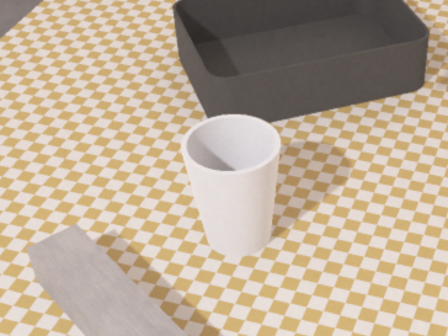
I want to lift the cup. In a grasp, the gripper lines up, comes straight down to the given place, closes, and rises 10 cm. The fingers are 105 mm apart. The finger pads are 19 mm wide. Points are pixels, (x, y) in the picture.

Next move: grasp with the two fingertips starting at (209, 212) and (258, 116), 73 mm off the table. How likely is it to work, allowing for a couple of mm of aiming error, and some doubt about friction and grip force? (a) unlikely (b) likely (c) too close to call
b
